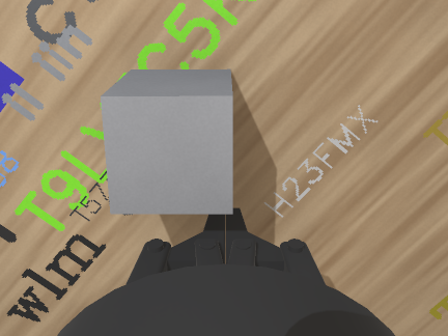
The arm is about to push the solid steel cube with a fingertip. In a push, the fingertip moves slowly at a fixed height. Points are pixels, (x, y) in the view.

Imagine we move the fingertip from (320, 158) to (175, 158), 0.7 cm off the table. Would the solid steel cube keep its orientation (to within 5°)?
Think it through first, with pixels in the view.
In the view, it goes mostly left.
The center of mass is at (176, 134). Projected to the push's height, it's at (180, 123).
The push's line passes below the center of mass.
Pushing left, below the center of mass, turns it clockwise.
Answer: No
